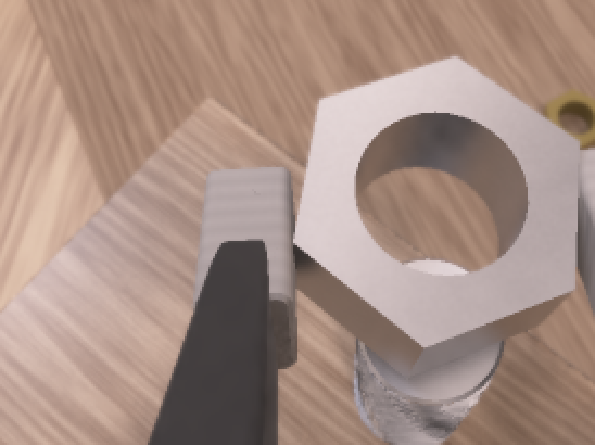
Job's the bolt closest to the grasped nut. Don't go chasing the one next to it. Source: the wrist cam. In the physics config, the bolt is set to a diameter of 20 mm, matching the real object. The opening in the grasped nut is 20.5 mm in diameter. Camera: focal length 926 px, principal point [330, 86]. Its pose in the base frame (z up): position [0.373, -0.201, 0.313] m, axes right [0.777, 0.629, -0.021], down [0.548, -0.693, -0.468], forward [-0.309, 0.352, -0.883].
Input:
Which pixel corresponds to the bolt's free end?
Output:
[431, 327]

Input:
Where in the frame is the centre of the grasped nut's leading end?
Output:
[422, 238]

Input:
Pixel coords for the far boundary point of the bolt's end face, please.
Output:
[447, 262]

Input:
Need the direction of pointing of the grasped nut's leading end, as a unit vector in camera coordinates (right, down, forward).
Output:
[-0.05, 0.47, 0.88]

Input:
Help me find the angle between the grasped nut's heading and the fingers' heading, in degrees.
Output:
63.6

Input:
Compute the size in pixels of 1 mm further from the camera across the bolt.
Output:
7.6

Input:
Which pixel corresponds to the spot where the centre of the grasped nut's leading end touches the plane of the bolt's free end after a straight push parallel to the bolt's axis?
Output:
[420, 243]

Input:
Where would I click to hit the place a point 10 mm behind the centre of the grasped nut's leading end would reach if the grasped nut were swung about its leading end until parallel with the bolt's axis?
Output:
[427, 211]

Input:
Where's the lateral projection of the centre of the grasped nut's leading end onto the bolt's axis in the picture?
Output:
[432, 323]

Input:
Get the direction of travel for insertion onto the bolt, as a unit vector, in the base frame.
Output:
[0.00, 0.00, -1.00]

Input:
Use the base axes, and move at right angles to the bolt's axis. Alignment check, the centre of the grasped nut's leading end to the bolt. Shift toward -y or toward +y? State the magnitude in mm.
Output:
8.3 mm -y

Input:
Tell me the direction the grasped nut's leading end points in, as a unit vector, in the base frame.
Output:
[-0.05, -0.05, -1.00]

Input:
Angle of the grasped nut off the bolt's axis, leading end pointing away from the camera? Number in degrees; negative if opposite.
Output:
-1.4

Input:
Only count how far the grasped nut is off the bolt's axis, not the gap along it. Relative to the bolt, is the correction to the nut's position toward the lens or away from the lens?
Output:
Toward the lens

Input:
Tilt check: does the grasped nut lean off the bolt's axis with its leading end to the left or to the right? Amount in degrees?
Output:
3.6° left

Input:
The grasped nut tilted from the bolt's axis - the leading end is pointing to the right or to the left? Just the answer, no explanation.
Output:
Left

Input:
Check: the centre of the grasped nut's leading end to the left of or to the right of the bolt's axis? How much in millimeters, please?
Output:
4.0 mm left

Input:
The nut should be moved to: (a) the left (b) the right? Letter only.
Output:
b

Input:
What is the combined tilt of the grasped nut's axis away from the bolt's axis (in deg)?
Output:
3.9
